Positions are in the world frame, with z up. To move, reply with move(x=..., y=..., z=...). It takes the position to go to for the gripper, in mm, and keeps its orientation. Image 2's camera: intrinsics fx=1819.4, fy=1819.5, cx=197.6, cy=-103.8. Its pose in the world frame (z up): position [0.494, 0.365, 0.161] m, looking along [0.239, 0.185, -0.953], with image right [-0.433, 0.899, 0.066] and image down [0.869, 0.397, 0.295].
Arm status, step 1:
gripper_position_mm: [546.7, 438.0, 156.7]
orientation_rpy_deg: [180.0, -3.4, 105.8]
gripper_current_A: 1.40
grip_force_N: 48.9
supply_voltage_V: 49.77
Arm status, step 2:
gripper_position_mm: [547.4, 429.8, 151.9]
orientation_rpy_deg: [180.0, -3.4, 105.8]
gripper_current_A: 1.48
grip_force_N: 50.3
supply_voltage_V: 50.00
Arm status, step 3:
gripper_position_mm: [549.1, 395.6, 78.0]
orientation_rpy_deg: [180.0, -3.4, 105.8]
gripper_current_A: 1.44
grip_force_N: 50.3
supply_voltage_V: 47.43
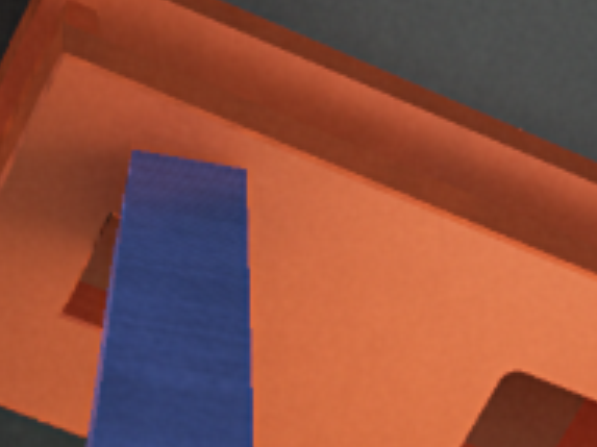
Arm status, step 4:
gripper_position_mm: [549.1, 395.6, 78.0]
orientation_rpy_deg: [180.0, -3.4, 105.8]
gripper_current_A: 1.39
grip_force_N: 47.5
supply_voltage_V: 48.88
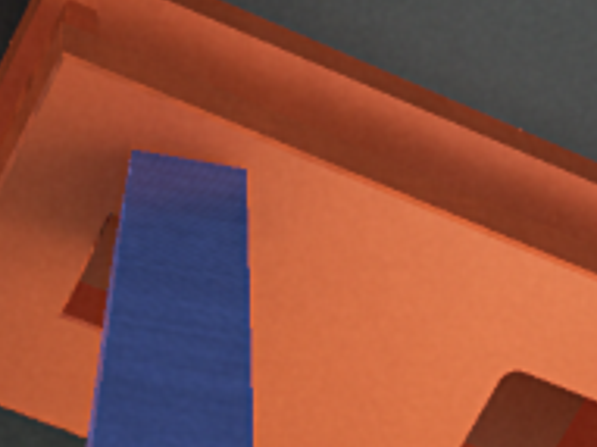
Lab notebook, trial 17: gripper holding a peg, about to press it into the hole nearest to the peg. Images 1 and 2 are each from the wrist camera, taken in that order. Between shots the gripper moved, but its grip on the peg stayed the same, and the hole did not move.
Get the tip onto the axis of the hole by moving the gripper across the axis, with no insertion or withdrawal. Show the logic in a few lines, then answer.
Now at [549.1, 395.6, 78.0]
Move by [7.6, 0.2, 0.0]
x: 549.1 + 7.6 = 556.7
y: 395.6 + 0.2 = 395.8
z: 78.0 + 0.0 = 78.0
So: move(x=556.7, y=395.8, z=78.0)
